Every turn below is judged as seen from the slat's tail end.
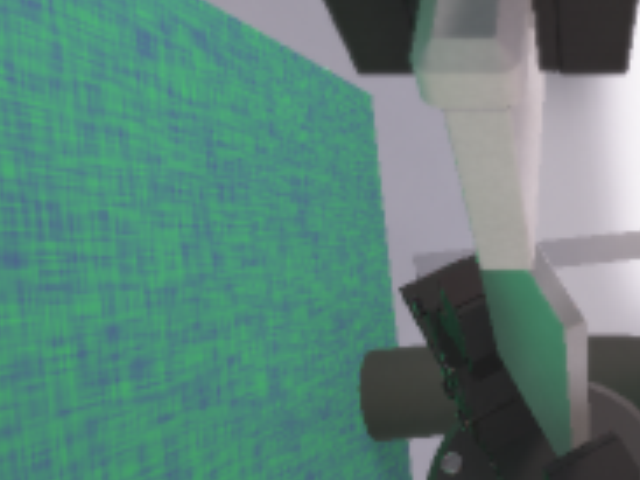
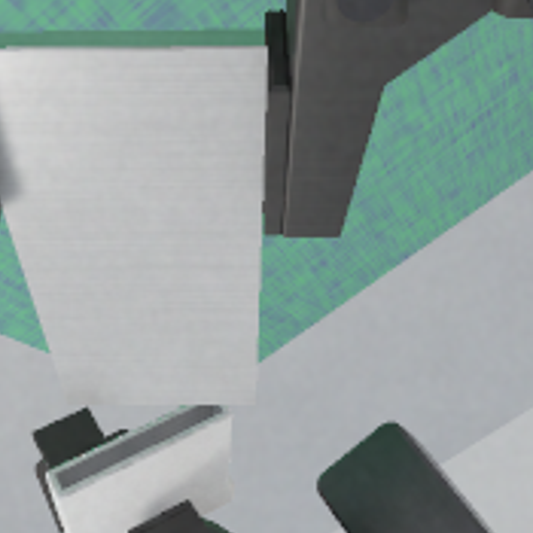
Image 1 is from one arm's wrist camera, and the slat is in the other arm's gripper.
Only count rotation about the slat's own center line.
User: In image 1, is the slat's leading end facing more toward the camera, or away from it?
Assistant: toward
